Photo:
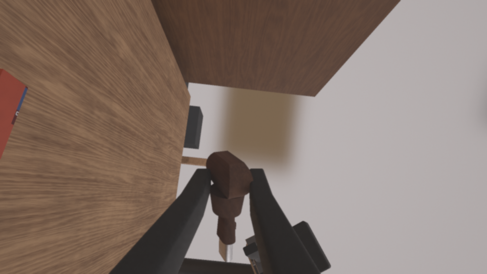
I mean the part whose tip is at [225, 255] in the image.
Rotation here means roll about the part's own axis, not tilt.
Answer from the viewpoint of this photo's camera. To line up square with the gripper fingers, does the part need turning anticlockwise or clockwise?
Clockwise
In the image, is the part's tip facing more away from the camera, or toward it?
Away
